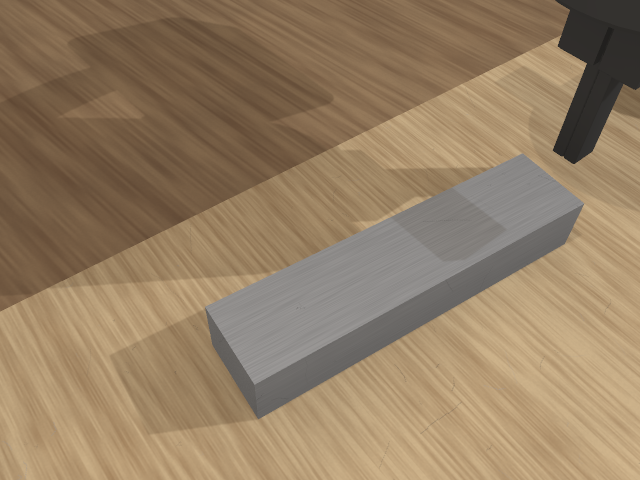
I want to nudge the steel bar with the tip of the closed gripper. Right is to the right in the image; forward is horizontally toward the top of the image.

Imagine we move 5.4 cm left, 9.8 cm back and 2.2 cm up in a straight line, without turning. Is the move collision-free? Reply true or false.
false
